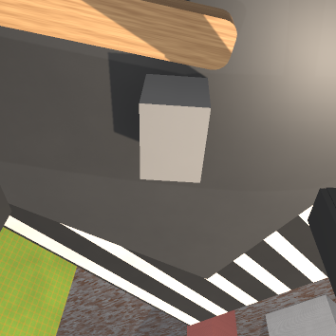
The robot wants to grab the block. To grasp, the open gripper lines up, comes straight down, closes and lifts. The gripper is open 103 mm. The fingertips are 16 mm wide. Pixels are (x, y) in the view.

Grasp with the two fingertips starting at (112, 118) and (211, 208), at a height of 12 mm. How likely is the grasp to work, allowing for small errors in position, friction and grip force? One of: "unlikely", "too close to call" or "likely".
unlikely
